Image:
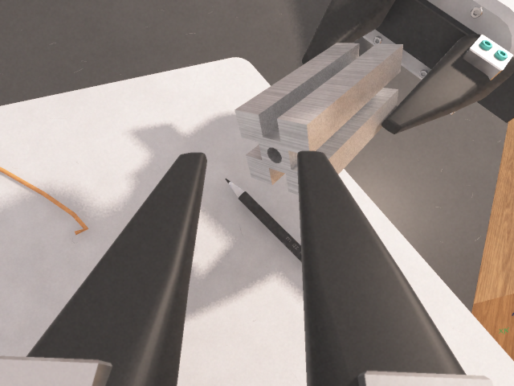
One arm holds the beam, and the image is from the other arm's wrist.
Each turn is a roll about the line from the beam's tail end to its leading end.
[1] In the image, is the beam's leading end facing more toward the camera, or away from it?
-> toward

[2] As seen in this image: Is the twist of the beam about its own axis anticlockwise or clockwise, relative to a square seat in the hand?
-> anticlockwise

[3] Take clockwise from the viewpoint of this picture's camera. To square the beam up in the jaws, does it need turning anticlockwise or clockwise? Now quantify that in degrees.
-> 32° clockwise
